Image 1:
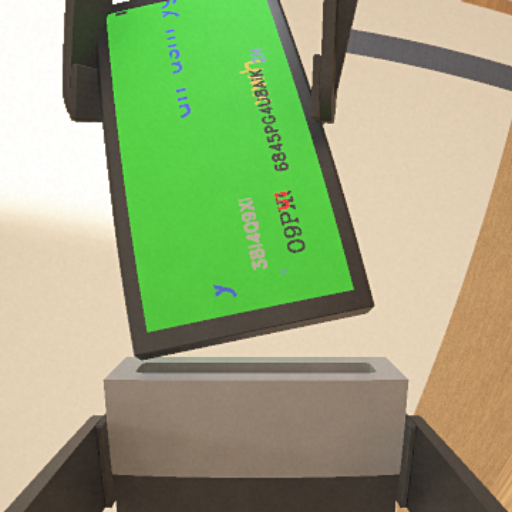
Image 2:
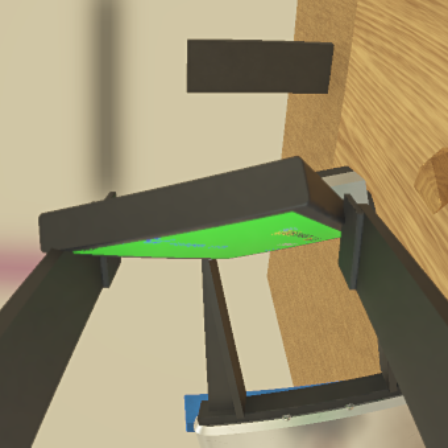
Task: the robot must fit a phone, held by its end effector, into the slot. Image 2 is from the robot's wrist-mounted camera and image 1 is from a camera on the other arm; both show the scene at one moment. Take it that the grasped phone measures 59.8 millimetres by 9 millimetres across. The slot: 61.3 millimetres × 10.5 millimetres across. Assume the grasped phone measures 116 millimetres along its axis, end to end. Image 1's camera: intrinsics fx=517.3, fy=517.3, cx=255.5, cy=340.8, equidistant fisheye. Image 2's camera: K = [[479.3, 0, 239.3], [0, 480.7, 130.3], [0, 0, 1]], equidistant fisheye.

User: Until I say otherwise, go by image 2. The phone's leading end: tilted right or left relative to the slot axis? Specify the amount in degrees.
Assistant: 12° right
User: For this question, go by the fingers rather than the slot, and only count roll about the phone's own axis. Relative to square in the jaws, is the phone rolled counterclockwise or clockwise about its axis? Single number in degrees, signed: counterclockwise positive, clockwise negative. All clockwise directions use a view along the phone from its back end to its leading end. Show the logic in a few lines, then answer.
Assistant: Across its leading end, its midline runs from x=286, y=226 to x=290, y=247
Square in the fingers, that would run from x=288, y=226 to x=288, y=247
So it's rolled about 10° counterclockwise
Answer: +10
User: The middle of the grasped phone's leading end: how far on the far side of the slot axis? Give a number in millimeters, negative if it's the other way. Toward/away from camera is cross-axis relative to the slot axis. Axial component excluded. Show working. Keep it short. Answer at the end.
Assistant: Image 2: leading end at x=288, y=237, slot at x=286, y=221
Image 1: leading end at x=255, y=333, slot at x=256, y=368
Let g be the gap along the axis, d the offset away from image 2's camera, and s the offset to the right in image 2
s ≈ -0.1 mm
In image 2 it looks 6.7 mm out along the axis: 0.26 g + 0.97 d = 6.7
In image 1 it looks 8.3 mm out along the axis: 0.97 g - 0.26 d = 8.3
Solving: g = 9.7 mm, d = 4.3 mm
Answer: +4.3
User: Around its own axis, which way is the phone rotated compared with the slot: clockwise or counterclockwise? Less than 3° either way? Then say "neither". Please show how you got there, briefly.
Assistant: Across its leading end, its midline runs from x=286, y=226 to x=290, y=247
Matched to the slot, that would run from x=287, y=226 to x=290, y=247
So it's rolled about 2° counterclockwise
Answer: neither
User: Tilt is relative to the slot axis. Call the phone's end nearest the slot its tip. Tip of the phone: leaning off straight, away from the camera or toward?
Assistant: Away
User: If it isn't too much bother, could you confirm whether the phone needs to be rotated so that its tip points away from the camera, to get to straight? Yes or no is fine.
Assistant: No
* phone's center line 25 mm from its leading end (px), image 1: x=235, y=239
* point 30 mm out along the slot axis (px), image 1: x=256, y=250
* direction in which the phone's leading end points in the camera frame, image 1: [0.21, 0.97, -0.15]
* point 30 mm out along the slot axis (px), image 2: x=289, y=241
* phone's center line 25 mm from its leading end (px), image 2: x=273, y=234
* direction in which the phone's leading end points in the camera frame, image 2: [0.32, 0.25, 0.92]
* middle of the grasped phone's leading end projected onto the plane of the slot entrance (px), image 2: x=287, y=230
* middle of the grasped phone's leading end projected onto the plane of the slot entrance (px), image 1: x=255, y=372
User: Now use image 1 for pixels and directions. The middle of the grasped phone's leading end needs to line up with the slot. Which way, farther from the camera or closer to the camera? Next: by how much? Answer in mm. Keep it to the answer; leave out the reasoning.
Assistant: 4.3 mm farther
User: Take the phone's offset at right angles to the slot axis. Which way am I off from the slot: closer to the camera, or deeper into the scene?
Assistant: Closer to the camera.
